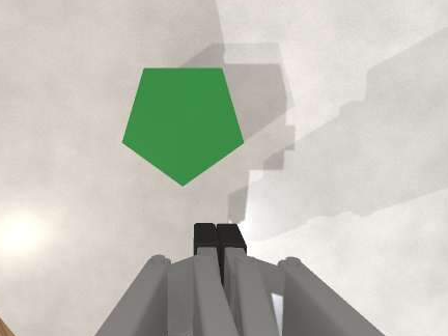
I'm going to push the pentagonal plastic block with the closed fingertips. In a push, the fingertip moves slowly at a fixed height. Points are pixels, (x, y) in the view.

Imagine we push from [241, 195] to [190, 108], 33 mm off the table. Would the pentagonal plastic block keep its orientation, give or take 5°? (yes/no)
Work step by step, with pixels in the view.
In the view, it goes mostly up.
The center of mass is at [184, 123].
The push's line passes right of the center of mass.
Pushing up, right of the center of mass, turns it counterclockwise.
Answer: no
